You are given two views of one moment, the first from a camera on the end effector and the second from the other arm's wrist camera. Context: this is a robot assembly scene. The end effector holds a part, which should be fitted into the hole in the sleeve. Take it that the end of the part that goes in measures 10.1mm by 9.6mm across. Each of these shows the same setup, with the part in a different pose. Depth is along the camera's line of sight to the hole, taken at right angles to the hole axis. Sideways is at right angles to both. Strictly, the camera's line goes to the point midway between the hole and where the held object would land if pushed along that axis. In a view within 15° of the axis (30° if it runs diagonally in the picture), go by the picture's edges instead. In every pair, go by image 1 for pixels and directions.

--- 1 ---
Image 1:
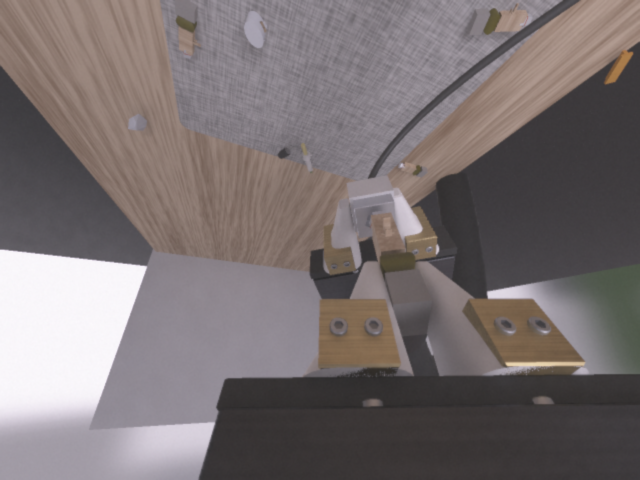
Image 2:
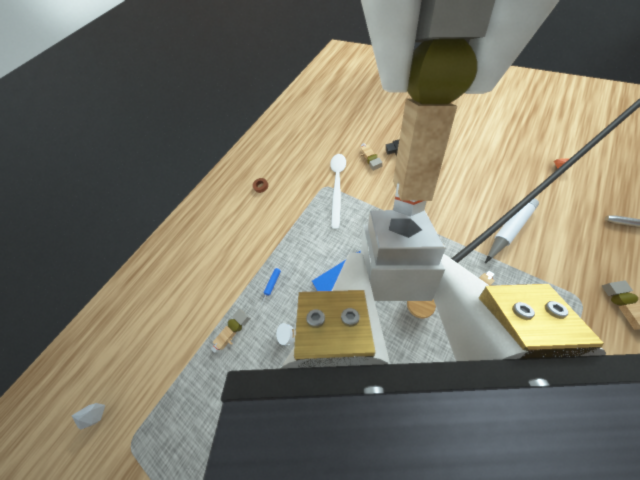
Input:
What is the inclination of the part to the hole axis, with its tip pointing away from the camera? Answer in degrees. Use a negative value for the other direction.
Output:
3
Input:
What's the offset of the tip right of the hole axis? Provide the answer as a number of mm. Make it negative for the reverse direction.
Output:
2
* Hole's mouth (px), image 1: (375, 221)

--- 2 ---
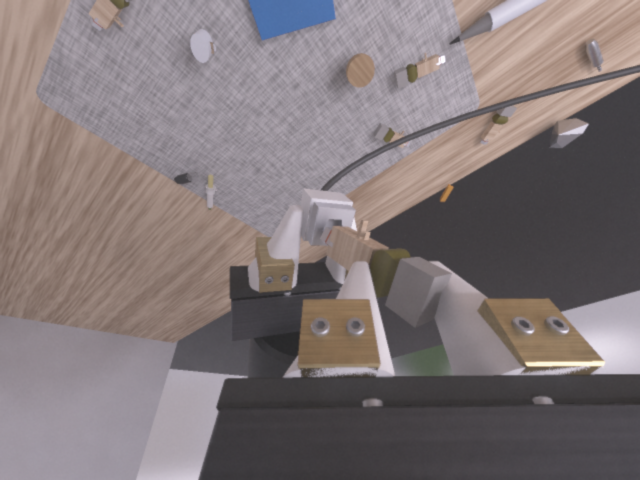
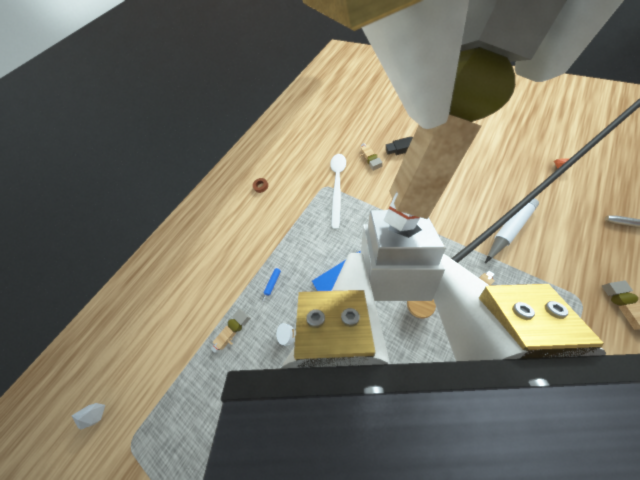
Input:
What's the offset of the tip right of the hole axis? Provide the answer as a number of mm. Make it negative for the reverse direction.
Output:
-4
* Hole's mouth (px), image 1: (333, 228)

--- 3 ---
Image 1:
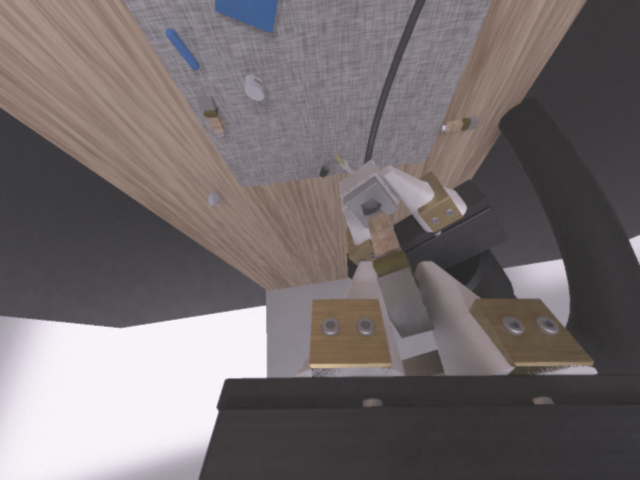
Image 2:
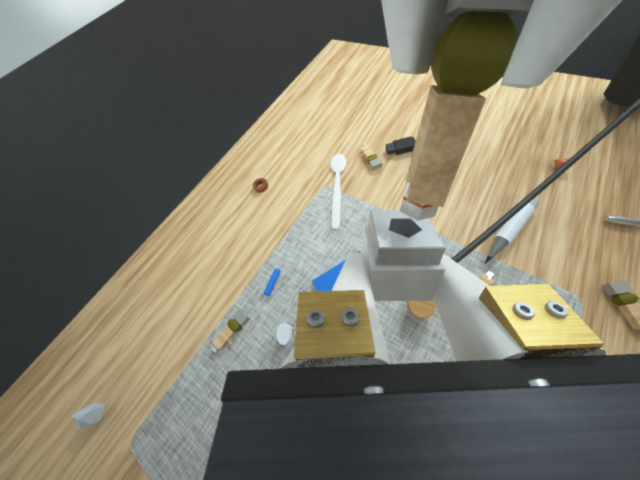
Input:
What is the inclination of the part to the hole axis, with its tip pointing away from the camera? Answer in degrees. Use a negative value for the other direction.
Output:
1
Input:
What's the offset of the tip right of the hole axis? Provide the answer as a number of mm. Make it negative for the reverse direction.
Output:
3
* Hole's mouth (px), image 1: (371, 207)

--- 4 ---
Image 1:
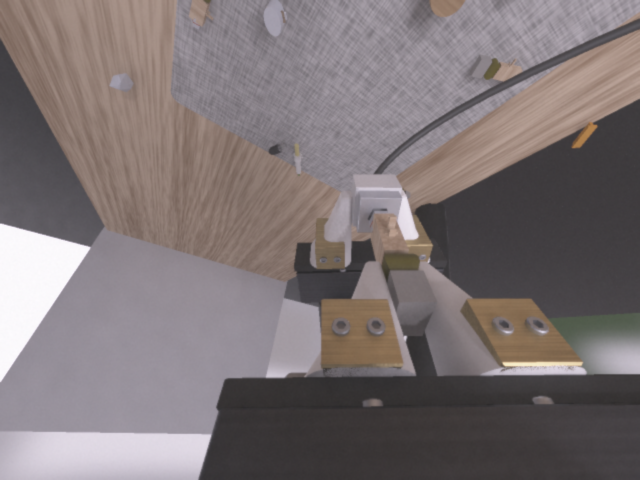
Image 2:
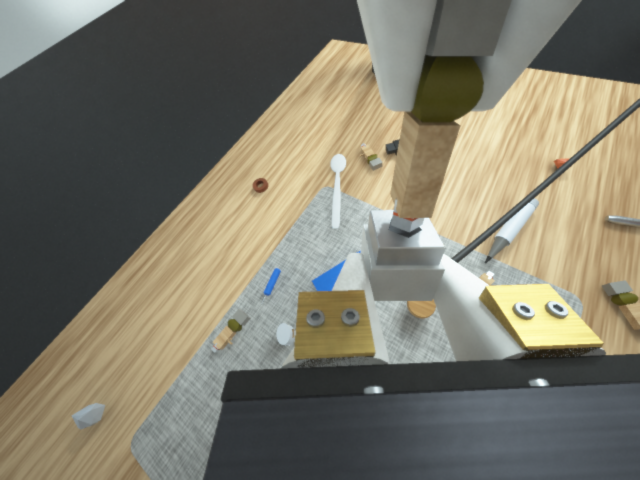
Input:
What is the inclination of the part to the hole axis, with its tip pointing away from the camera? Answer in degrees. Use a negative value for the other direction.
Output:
0
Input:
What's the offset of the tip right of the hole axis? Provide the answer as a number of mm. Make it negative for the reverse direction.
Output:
0
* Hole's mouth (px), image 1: (378, 216)
